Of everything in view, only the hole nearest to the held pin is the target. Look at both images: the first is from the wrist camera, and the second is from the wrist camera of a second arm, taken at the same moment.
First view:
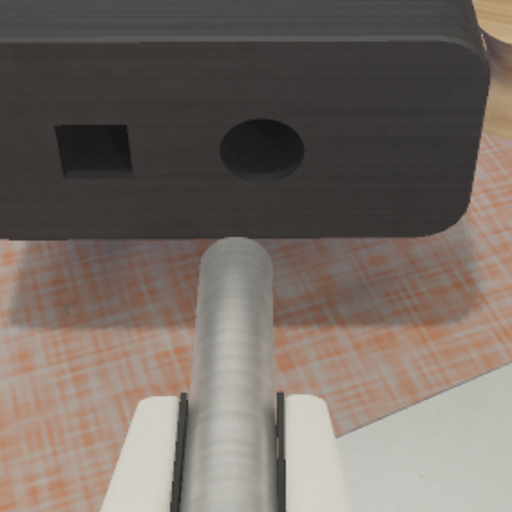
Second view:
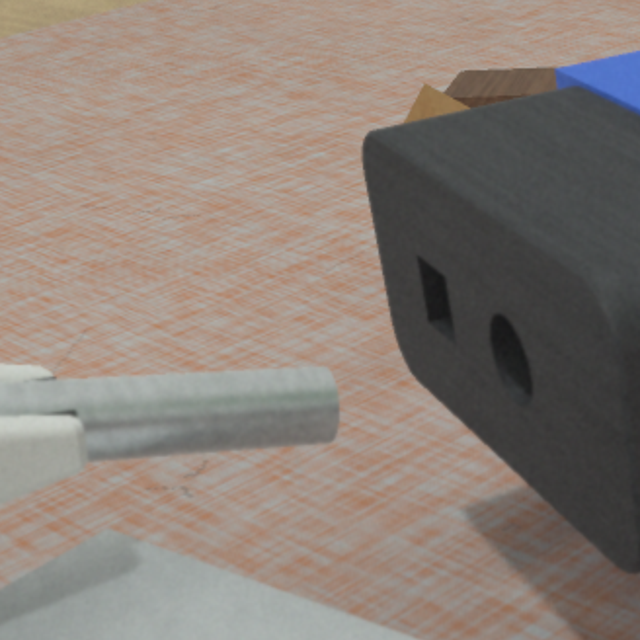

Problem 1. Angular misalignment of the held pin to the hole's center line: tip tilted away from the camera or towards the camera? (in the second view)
away

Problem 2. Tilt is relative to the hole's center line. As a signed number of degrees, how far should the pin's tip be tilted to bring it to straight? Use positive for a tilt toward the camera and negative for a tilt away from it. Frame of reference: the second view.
+7°

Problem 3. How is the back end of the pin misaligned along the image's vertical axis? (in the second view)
Tilted up

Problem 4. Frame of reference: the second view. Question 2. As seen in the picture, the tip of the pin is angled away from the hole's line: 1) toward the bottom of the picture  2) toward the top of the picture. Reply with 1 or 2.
1

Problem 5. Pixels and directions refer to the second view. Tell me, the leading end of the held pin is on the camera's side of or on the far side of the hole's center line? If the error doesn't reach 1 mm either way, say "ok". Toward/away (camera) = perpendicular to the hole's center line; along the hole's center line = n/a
far side

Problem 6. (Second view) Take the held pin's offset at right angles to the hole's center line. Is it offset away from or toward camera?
Away

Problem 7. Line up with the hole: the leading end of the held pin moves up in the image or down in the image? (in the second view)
down

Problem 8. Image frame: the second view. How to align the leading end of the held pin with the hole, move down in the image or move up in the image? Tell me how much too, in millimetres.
down, 1.2 mm
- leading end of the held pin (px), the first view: (236, 267)
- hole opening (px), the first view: (262, 151)
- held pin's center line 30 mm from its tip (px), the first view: (231, 446)
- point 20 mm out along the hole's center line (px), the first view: (261, 264)
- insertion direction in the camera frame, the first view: [-0.02, -0.67, 0.74]
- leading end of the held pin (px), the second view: (325, 404)
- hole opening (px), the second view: (510, 360)
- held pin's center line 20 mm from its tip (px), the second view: (129, 417)
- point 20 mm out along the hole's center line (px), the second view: (337, 413)
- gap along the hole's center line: 20.3 mm
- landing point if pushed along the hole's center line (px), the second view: (500, 352)
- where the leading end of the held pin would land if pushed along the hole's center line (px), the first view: (239, 152)

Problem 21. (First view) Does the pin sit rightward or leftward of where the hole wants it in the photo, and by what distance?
Leftward, 2.9 mm
